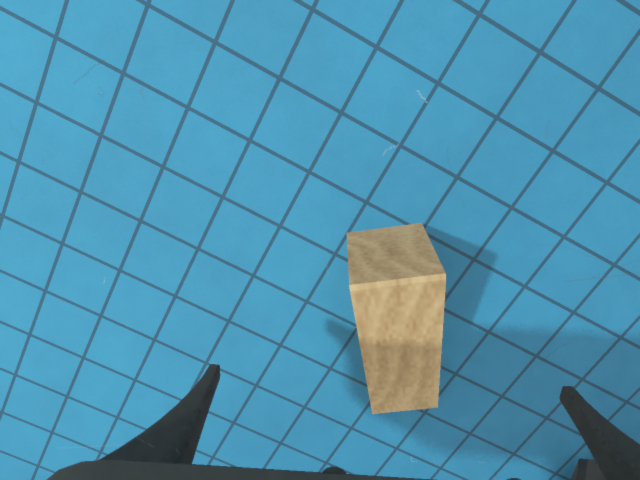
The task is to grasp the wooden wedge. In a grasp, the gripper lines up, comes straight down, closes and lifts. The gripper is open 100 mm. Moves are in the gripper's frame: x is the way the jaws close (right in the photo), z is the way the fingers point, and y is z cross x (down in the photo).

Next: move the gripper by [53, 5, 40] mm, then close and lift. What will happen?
A finger hits the wooden wedge on the way in.
